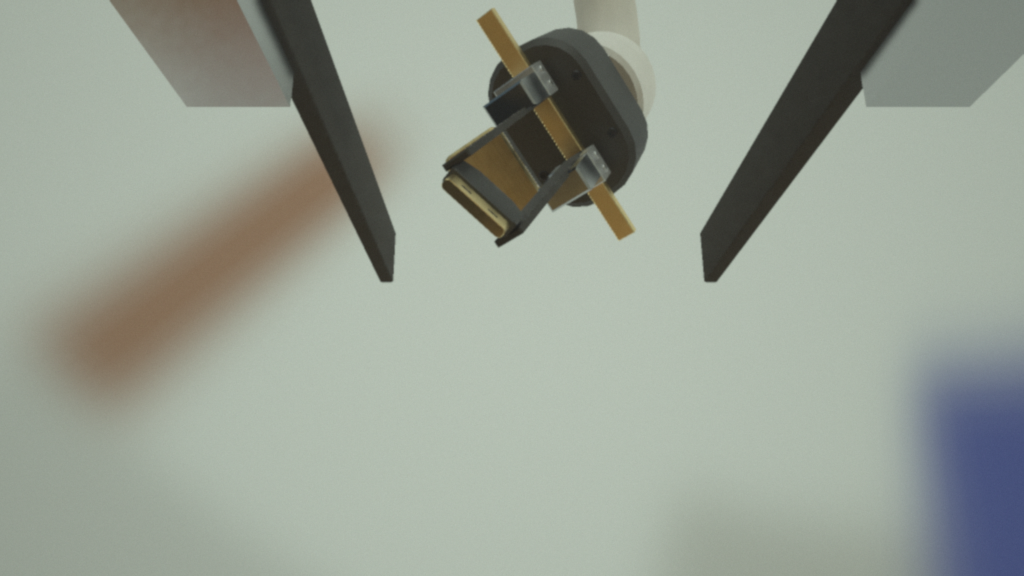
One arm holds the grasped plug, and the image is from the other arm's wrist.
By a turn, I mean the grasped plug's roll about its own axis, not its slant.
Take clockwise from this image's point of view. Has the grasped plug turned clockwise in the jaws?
No
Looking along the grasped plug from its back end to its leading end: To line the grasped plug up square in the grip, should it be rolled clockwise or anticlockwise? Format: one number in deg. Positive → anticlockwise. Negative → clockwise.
15
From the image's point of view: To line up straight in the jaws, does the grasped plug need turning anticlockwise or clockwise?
Clockwise
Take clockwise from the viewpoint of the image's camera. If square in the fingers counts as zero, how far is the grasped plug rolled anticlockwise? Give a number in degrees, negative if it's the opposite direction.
15
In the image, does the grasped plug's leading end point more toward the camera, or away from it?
Toward
